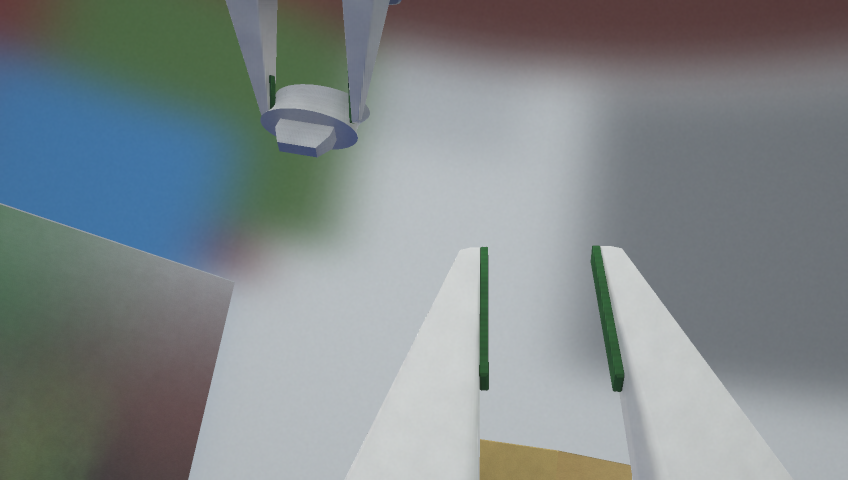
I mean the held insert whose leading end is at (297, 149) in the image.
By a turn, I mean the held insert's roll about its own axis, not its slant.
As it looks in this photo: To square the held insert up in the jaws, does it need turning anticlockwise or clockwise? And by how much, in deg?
anticlockwise, 16°
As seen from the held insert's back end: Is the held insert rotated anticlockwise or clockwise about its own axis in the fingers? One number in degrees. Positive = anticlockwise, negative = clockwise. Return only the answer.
+16
